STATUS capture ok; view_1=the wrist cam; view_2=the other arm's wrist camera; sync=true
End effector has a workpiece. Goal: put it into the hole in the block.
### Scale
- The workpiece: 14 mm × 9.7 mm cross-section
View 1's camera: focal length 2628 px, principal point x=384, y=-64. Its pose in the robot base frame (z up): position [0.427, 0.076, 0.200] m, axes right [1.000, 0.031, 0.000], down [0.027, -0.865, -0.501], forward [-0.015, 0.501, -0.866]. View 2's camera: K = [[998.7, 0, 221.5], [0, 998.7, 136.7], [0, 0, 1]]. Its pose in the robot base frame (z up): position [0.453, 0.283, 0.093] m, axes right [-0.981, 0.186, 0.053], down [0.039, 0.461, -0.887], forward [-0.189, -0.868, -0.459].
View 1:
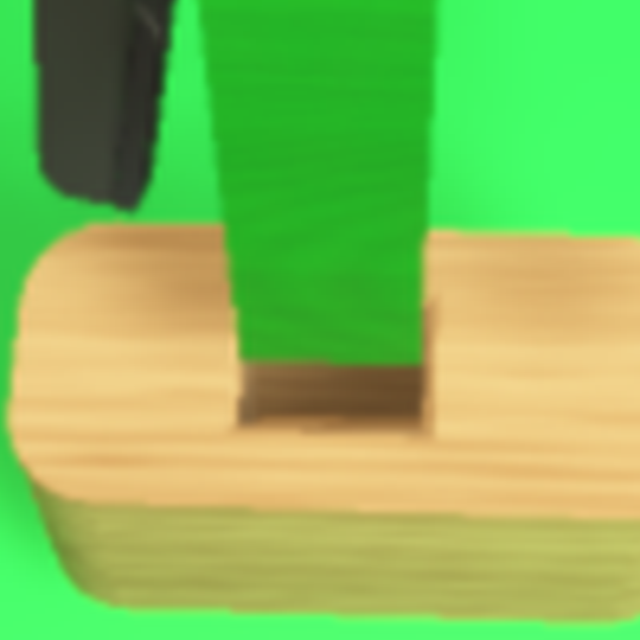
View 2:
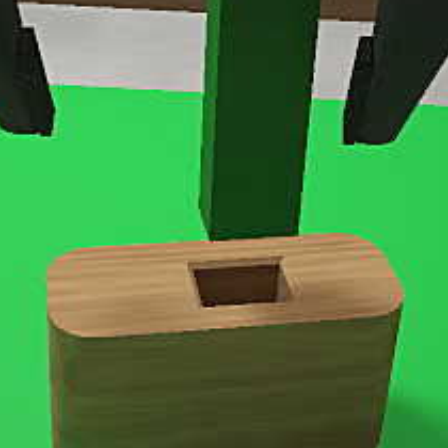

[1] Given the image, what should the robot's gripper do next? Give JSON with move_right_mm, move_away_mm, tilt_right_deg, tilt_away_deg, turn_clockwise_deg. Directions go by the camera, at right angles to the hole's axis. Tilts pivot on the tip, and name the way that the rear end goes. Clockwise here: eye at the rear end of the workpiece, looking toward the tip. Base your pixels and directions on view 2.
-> {"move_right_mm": 0.1, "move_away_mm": 0.2, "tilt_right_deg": 0, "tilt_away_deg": 0, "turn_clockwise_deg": 0}
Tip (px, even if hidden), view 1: x=331, y=306
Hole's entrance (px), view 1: x=332, y=360
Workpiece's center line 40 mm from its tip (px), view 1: x=325, y=71
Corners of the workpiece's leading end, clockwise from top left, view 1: x=250, y=250, x=417, y=256, x=415, y=362, x=244, y=357
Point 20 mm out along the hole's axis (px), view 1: x=328, y=263
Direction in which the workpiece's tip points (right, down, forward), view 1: [-0.01, 0.50, 0.87]
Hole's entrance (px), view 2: x=243, y=280
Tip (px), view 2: x=247, y=223
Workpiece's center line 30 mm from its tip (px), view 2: x=259, y=47
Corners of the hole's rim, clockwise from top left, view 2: x=192, y=264, x=280, y=259, x=296, y=297, x=203, y=303
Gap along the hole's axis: 11.1 mm
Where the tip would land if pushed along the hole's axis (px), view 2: x=242, y=281
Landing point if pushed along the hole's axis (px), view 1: x=334, y=357
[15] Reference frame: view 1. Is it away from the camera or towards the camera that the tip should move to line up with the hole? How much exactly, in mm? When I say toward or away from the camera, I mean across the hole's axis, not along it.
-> Towards, 0.2 mm
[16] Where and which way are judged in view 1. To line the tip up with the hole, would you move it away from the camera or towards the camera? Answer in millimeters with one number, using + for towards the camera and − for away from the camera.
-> 0.2
